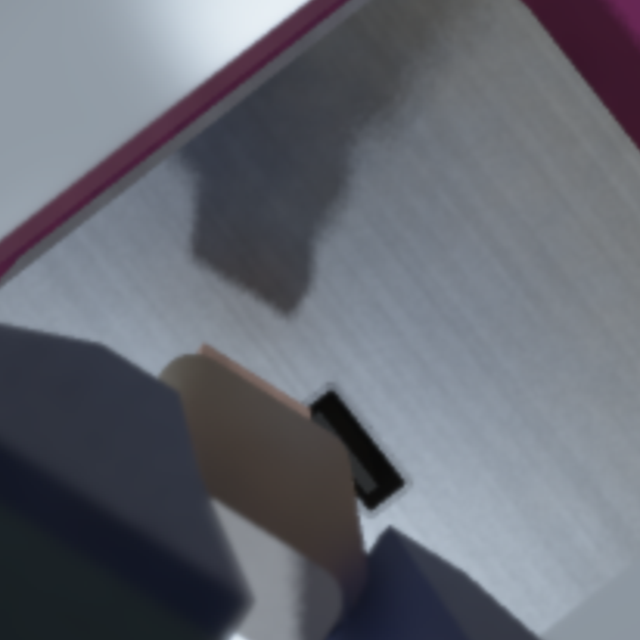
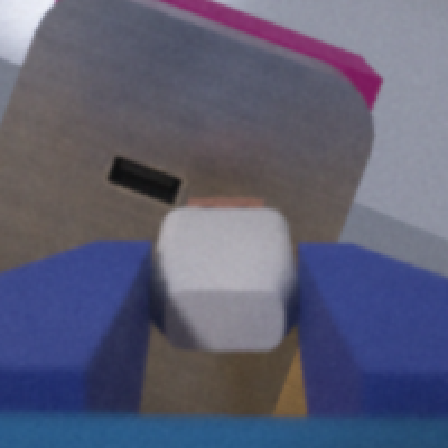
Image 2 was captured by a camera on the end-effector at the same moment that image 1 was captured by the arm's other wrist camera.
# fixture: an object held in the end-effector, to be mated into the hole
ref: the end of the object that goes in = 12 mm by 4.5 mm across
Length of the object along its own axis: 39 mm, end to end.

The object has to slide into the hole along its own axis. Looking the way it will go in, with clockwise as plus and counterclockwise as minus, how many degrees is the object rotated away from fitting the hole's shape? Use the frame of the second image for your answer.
-20°
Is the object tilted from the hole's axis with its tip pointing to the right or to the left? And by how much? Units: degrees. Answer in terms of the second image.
0 degrees
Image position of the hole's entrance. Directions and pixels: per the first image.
(350, 450)
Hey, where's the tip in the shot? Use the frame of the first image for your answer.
(244, 394)
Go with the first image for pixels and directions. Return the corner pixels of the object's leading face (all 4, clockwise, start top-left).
(203, 340), (311, 408), (285, 449), (177, 381)
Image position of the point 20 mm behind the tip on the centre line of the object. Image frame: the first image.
(243, 474)
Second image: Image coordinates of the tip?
(225, 212)
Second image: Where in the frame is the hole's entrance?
(144, 180)
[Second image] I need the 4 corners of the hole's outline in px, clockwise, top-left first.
(115, 154), (183, 179), (173, 206), (106, 181)
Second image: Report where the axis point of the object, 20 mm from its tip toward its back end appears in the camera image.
(224, 259)
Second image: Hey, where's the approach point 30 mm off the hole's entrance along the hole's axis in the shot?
(123, 244)
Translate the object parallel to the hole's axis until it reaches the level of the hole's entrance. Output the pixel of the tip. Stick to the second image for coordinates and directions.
(225, 191)
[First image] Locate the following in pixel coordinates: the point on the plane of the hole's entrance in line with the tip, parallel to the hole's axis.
(244, 361)
